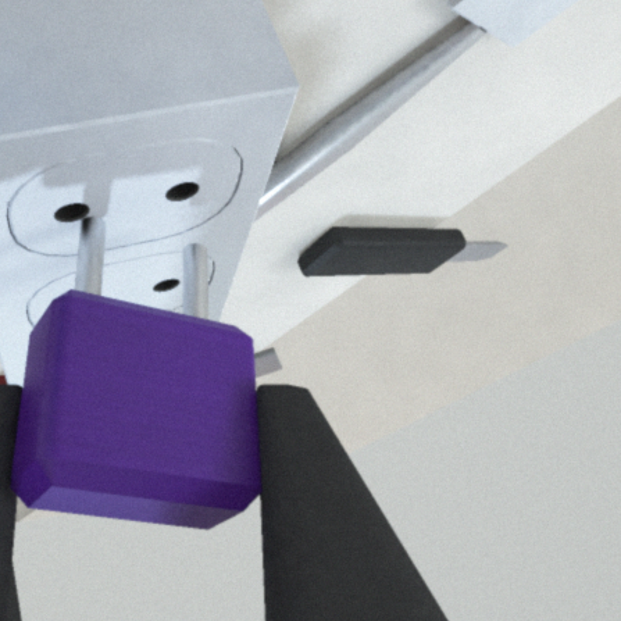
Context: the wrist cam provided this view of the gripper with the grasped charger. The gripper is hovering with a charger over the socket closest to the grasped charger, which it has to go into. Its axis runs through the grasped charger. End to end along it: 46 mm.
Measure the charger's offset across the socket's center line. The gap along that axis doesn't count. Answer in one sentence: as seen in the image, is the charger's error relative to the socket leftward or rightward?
Its error is rightward.
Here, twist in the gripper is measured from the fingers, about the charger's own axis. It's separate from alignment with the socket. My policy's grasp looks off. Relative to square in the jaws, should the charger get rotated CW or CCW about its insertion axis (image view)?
CCW
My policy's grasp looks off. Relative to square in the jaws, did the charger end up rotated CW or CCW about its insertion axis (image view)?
CW
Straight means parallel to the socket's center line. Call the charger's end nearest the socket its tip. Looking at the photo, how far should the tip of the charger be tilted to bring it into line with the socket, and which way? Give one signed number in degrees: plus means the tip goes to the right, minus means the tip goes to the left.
-15°
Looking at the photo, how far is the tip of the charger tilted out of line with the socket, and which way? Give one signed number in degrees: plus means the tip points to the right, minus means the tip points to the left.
15°
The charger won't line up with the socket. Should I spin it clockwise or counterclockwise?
Spin it 21° counterclockwise.
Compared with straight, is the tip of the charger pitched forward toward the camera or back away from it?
The tip is pitched back away from the camera.
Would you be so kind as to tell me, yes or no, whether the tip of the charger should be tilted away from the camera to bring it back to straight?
No
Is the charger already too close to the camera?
No
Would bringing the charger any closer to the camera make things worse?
No
